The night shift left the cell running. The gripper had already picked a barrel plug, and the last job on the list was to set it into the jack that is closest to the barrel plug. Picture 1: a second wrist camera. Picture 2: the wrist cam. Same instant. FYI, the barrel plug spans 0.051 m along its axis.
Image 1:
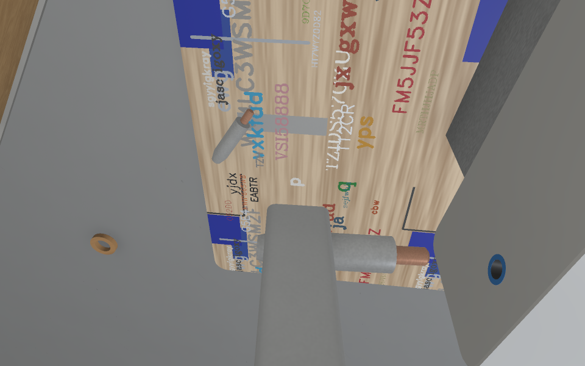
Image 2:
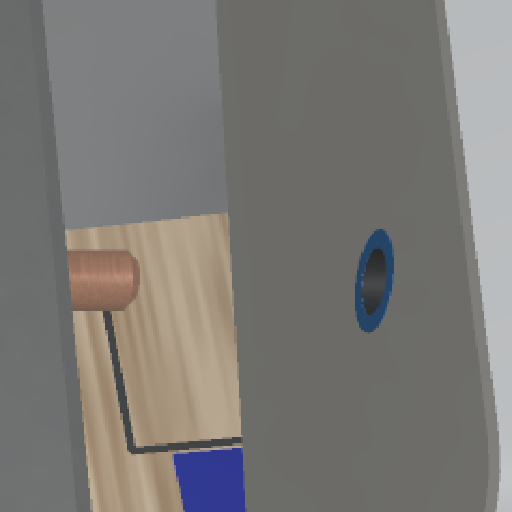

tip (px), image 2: (133, 280)
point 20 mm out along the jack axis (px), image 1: (430, 257)
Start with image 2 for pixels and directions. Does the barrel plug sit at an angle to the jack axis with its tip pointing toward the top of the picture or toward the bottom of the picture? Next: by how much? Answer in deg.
0 degrees
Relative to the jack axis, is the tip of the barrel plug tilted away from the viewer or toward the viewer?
away
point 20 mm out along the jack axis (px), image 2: (146, 280)
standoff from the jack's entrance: 21.2 mm
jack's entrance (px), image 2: (373, 281)
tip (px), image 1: (427, 256)
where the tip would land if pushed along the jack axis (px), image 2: (373, 281)
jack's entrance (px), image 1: (496, 269)
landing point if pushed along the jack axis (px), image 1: (496, 269)
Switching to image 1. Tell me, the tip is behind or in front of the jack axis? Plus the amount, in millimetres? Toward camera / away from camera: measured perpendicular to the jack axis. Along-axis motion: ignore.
0.0 mm
